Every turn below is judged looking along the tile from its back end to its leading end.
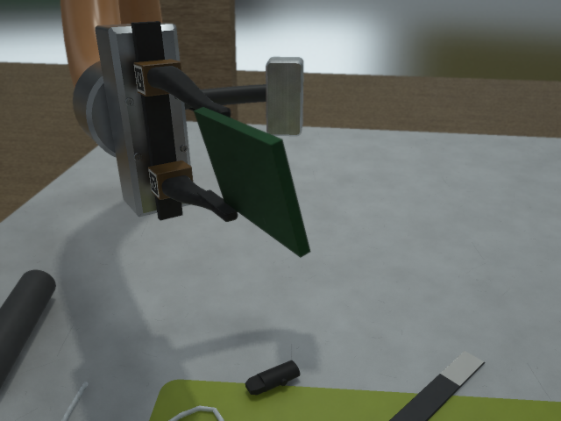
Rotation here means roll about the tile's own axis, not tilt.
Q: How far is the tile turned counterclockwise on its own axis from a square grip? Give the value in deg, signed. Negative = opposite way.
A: -13.7
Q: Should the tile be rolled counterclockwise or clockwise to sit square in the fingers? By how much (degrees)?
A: 13.7° counterclockwise
